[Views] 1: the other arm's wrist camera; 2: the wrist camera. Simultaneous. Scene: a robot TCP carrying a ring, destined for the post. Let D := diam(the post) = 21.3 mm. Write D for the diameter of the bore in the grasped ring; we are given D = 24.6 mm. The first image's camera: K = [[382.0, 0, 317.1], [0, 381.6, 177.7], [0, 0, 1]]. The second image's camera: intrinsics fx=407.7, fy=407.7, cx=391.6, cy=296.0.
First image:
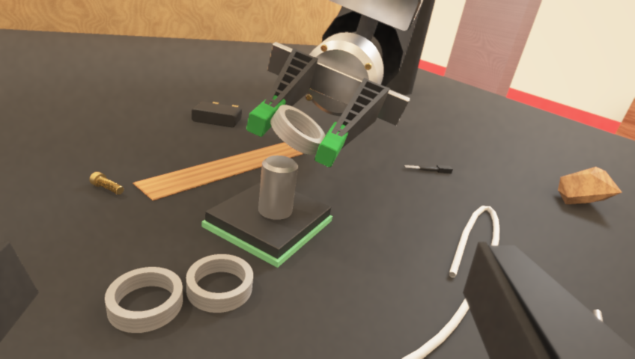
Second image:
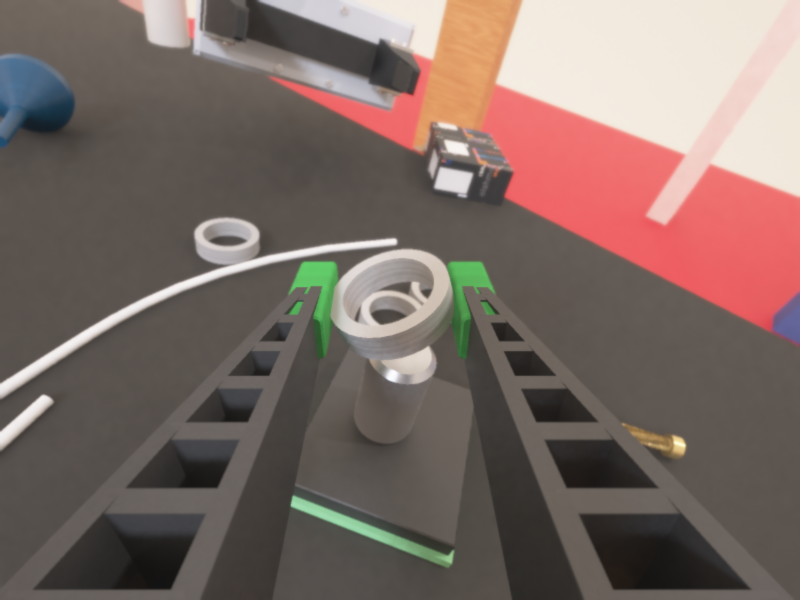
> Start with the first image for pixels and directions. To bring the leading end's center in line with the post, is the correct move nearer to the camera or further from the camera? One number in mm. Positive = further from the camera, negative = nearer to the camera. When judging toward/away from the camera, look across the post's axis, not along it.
-1
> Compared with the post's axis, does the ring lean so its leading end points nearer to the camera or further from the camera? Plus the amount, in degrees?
Further, 5°
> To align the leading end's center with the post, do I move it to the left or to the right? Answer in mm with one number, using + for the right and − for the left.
-6
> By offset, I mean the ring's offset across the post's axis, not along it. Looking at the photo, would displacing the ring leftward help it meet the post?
Yes
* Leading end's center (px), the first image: (294, 135)
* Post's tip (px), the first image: (280, 161)
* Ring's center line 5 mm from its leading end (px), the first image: (299, 129)
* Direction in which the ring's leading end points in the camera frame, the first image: [-0.58, 0.69, 0.43]
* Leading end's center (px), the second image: (396, 312)
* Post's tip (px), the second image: (404, 351)
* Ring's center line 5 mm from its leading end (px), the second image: (391, 300)
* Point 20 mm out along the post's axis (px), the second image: (419, 302)
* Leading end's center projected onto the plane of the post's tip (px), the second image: (385, 354)
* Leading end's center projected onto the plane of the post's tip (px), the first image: (291, 162)
